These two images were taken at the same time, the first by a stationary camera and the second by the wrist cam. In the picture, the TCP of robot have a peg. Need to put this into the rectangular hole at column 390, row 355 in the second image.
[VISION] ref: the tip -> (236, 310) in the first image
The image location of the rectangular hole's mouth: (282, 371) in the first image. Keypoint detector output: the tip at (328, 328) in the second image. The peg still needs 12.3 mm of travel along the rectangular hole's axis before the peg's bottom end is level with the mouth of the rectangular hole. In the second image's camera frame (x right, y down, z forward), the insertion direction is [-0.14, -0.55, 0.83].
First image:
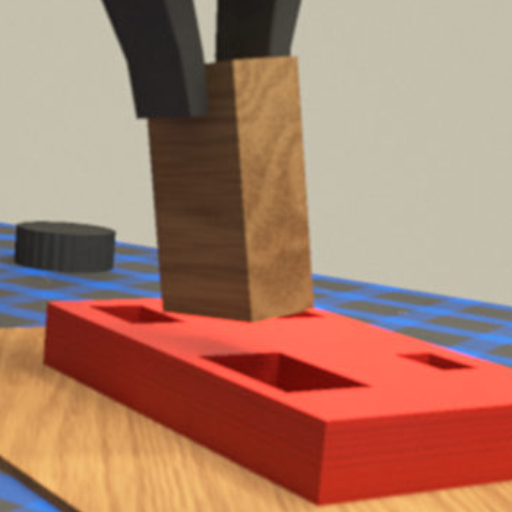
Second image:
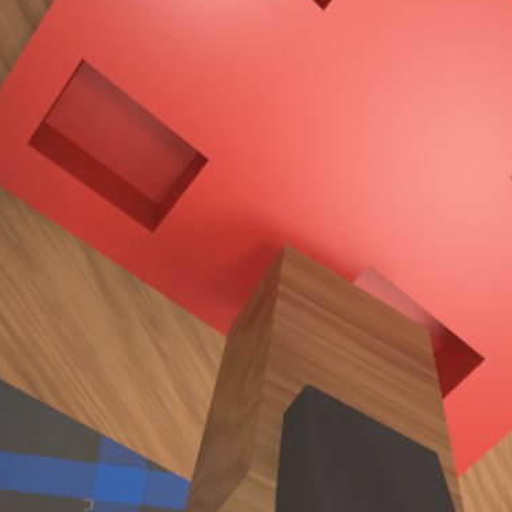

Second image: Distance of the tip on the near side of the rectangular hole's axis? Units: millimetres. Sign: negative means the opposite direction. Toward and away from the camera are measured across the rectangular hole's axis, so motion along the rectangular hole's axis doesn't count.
20
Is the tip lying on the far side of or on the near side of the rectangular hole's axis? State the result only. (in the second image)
Near side
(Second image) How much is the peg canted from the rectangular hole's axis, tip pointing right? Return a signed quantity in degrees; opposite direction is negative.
9
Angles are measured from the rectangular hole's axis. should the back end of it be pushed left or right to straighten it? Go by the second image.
right
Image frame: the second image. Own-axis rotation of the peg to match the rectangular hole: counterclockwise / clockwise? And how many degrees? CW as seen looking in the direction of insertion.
Clockwise, 9°
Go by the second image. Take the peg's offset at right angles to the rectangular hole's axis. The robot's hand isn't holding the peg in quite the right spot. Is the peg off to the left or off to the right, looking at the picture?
It's off to the left.
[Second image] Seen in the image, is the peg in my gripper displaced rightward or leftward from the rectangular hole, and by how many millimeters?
Leftward, 12 mm
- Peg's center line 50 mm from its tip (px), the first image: (224, 136)
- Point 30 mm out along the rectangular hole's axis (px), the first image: (292, 262)
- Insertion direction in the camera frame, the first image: [-0.08, 0.99, 0.13]
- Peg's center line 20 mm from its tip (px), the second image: (327, 379)
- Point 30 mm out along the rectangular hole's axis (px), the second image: (419, 423)
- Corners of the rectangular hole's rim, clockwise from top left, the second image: (370, 264), (485, 359), (407, 432), (290, 351)
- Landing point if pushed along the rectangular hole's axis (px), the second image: (321, 304)
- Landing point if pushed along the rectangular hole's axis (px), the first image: (233, 352)
